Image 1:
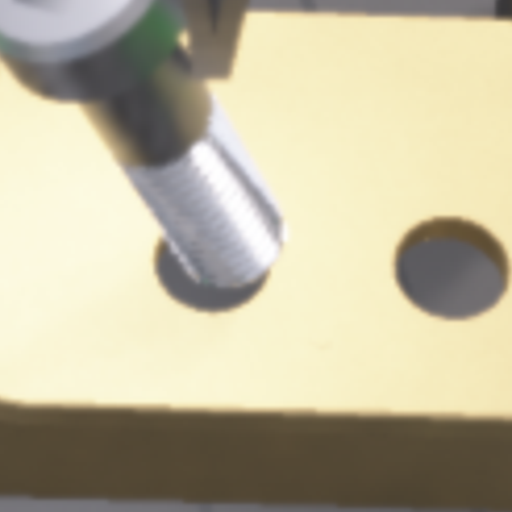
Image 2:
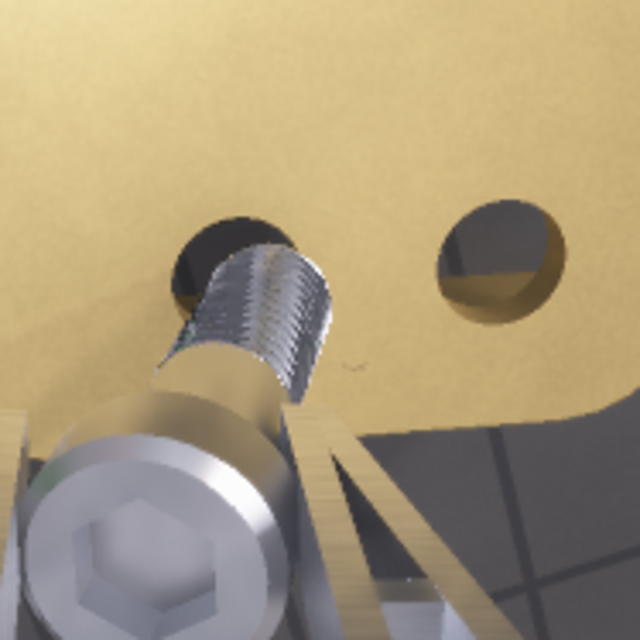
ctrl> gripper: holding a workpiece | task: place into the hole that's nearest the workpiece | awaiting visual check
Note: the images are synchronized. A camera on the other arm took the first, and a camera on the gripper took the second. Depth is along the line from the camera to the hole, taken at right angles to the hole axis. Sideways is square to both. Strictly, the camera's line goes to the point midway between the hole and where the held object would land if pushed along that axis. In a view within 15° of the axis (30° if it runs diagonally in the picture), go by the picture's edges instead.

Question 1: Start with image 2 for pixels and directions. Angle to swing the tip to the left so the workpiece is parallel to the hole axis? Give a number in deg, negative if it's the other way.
17.7
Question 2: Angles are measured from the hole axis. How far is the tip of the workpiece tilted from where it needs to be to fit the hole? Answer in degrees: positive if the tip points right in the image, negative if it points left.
+17.7°
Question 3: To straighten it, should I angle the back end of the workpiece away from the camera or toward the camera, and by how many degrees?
Away from the camera, 9.5 degrees
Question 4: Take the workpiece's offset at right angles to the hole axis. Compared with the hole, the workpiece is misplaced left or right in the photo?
Right
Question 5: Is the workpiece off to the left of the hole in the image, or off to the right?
It's off to the right.
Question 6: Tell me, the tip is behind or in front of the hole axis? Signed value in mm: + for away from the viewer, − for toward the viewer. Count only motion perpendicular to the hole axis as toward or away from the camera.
1.2
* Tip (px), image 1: [234, 241]
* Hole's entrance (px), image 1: [212, 260]
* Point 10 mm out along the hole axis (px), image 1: [215, 214]
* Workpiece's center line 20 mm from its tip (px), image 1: [174, 144]
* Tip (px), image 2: [270, 301]
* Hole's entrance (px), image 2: [237, 281]
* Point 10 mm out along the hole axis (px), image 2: [256, 320]
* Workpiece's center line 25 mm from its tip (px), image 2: [219, 411]
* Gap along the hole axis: 5.0 mm
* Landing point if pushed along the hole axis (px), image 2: [260, 283]
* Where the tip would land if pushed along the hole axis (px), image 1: [232, 263]
